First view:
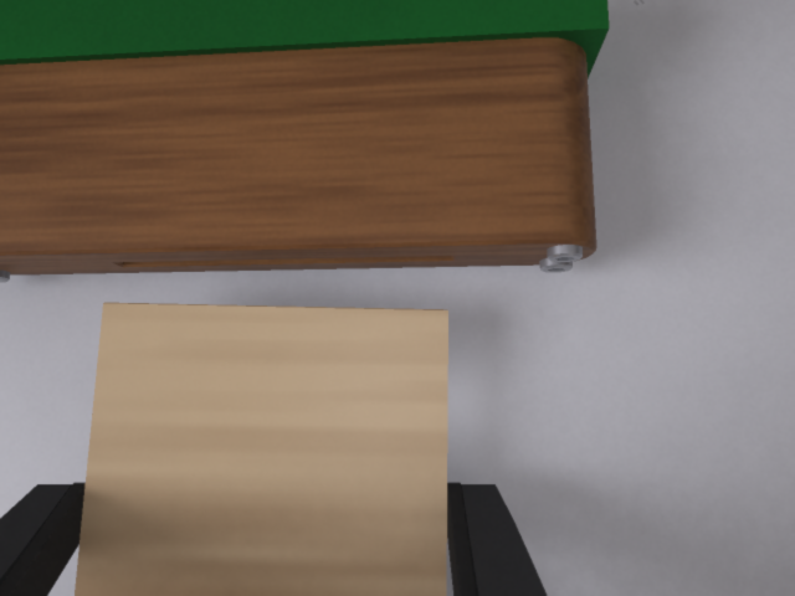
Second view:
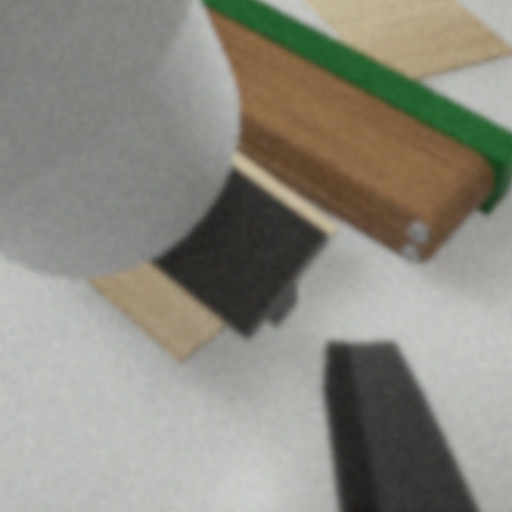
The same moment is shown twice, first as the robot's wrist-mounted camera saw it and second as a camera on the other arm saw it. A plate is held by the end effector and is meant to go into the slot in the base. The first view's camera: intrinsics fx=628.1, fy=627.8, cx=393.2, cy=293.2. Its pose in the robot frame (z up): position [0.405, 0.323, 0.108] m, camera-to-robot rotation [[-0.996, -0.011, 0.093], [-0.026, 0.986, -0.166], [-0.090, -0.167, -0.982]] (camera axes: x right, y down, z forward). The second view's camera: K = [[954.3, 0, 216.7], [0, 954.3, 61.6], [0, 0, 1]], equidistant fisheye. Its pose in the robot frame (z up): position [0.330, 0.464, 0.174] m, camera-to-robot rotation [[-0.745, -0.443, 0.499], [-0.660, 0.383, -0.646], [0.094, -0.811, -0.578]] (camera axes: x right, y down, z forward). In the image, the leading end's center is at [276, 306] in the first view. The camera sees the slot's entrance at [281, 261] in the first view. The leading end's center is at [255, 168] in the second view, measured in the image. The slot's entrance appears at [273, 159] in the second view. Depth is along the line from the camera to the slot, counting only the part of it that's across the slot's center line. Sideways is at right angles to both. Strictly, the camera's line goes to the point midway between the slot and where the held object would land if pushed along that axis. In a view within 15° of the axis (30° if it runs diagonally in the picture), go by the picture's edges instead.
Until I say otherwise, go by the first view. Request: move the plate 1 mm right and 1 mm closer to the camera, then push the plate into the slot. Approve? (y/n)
No. That move goes the wrong way. Roll the plate 5° counterclockwise, as seen from its tail end. Shift the plate 1 mm right and 1 mm farther from the camera. Then slide it straight in.

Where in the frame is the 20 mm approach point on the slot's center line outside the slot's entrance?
[277, 383]

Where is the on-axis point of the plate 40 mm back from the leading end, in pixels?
[263, 569]

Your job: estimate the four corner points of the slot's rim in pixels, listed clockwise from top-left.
[114, 262], [451, 256], [451, 260], [123, 266]

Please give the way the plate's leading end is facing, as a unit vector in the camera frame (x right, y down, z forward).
[0.02, -0.99, 0.16]

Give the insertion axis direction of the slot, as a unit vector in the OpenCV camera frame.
[0.00, -0.99, 0.17]

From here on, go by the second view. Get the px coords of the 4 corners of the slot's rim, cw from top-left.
[194, 107], [361, 207], [358, 215], [193, 115]

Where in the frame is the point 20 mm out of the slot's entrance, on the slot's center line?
[225, 196]

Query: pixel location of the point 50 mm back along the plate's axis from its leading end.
[117, 267]

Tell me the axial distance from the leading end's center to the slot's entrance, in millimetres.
8 mm

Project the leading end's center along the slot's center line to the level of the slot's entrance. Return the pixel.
[273, 155]

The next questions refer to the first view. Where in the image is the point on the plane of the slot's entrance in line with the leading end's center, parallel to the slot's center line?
[278, 259]

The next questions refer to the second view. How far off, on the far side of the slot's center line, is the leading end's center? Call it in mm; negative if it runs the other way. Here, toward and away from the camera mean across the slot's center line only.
-1
